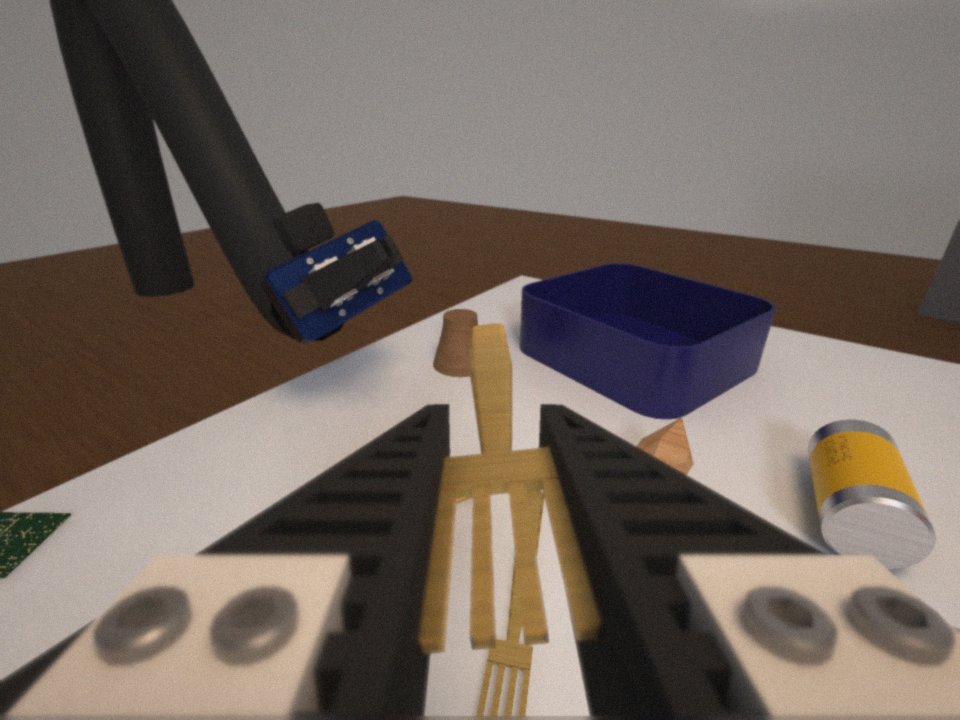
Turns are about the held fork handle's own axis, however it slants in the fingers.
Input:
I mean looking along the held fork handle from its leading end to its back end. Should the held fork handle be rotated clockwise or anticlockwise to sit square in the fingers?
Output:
Anticlockwise
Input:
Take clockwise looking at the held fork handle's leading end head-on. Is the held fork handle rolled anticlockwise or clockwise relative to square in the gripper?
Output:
Clockwise
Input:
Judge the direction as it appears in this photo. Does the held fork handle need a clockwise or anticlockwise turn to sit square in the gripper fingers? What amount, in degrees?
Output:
Clockwise, 6°
